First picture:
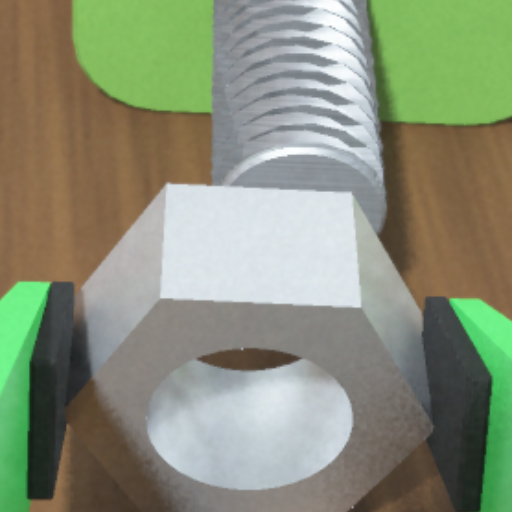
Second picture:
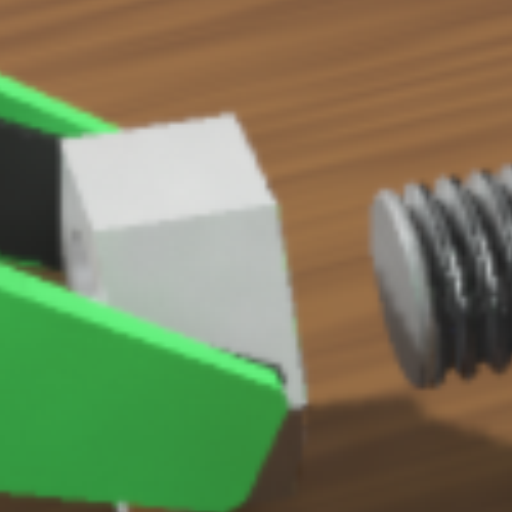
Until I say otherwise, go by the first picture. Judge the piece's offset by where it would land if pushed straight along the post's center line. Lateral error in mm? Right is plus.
-6 mm

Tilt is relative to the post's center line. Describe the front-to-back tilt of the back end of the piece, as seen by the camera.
Leaning toward the camera

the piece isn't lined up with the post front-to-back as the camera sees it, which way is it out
back, away from the camera

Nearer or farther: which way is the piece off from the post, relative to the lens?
Farther

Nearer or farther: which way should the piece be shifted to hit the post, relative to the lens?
Nearer
